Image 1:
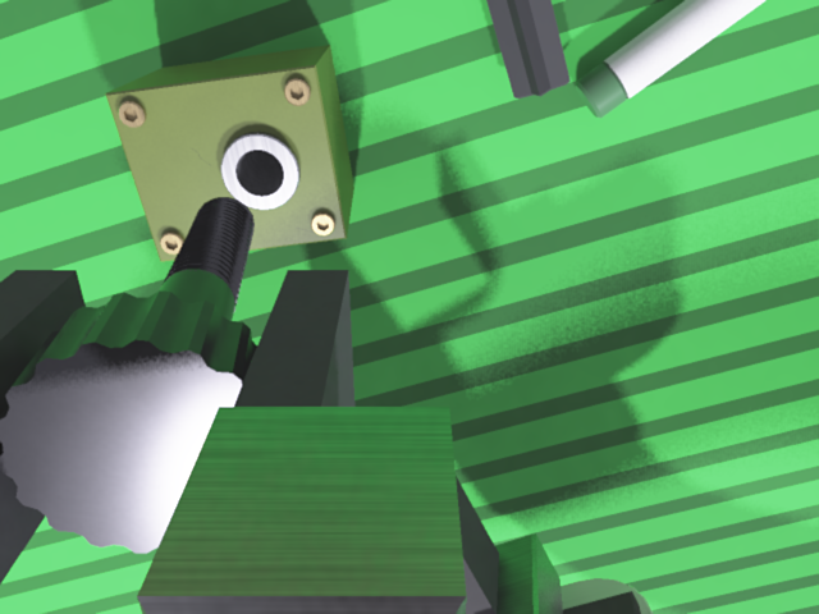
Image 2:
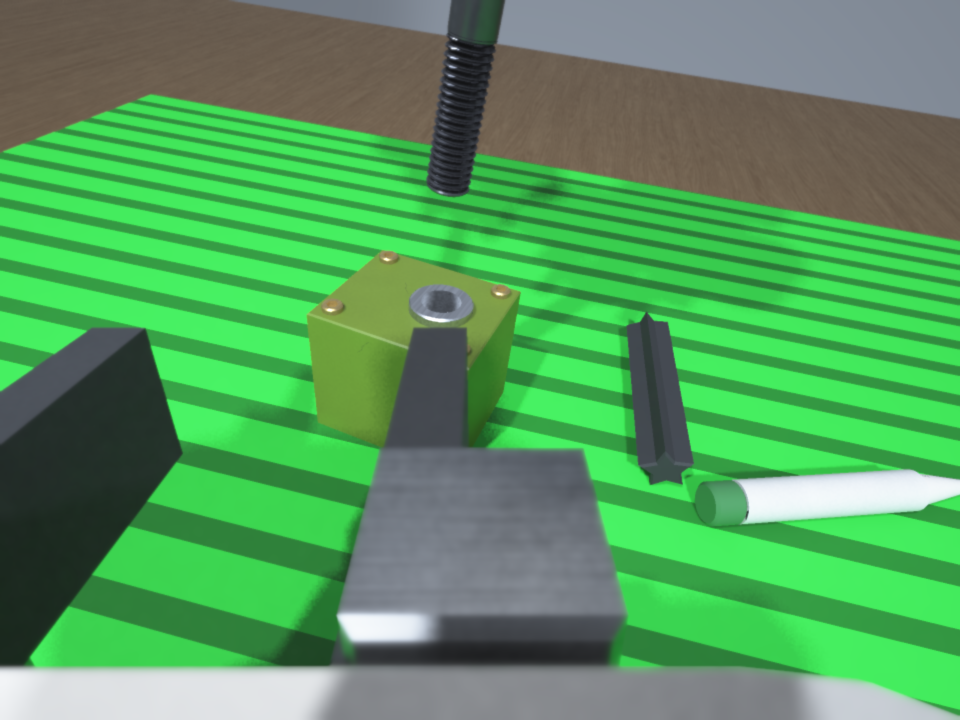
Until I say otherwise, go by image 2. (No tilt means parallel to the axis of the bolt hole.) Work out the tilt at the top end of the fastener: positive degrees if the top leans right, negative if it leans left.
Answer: +5°
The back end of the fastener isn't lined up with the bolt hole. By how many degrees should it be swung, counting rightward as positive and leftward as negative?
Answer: -5°
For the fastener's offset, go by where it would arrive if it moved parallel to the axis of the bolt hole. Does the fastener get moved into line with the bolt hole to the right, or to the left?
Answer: right
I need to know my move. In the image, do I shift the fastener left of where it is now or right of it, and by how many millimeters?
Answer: Right of it, 0.6 mm
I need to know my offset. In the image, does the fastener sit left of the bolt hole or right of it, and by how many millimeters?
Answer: Left of it, 0.6 mm
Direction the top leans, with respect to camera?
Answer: Toward the camera.
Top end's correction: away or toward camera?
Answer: away
